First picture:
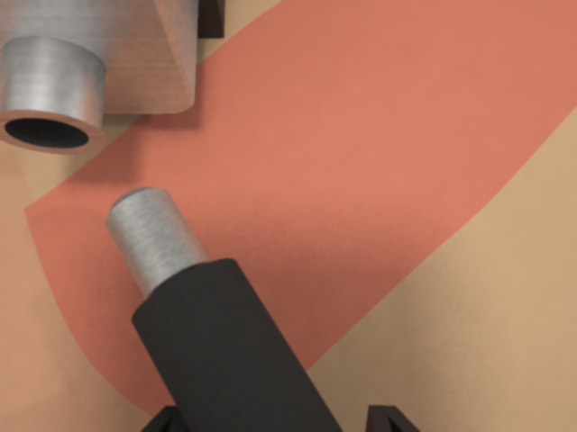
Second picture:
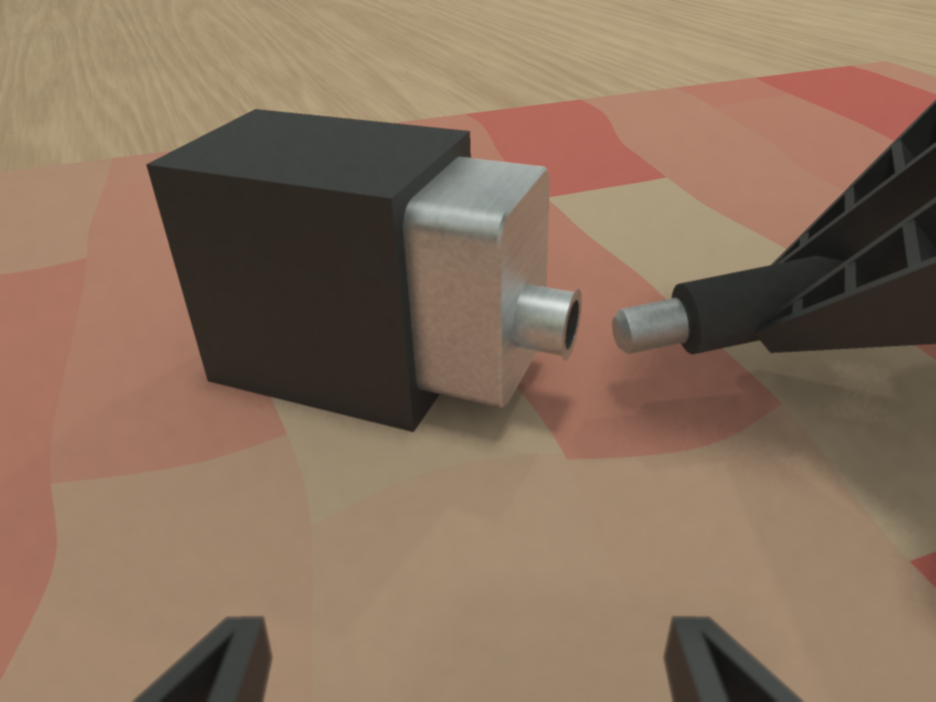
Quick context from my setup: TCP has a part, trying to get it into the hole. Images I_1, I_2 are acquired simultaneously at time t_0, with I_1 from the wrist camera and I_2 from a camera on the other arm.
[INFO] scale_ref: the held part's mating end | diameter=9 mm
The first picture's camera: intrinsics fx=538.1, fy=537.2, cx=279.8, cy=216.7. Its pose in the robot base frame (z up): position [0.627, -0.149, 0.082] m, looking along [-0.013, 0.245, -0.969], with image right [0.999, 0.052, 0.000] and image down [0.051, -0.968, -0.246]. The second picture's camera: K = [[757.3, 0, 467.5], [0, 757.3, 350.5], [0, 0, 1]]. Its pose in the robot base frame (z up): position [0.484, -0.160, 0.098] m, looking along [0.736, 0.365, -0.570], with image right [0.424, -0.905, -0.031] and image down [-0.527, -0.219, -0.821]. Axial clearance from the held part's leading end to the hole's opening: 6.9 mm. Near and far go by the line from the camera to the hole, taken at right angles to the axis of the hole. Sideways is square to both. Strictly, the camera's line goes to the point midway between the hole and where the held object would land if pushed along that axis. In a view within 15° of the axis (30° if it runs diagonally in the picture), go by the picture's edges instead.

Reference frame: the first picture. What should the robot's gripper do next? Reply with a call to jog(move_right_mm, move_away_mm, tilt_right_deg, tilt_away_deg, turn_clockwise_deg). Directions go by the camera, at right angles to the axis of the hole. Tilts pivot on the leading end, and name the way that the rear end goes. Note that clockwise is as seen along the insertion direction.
jog(-10.7, -2.5, -28, 18, 0)
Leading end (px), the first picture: [133, 201]
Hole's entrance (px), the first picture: [47, 133]
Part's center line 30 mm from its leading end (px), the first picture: [254, 410]
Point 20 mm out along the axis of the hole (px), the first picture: [29, 300]
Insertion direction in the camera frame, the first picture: [0.00, -0.97, 0.25]
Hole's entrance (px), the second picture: [571, 324]
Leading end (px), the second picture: [617, 333]
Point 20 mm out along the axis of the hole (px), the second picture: [682, 345]
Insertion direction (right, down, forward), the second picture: [-0.93, -0.19, 0.32]
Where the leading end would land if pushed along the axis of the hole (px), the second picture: [582, 326]
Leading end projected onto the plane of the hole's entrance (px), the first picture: [136, 151]
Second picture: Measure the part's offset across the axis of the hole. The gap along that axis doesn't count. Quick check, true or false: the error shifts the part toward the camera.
False
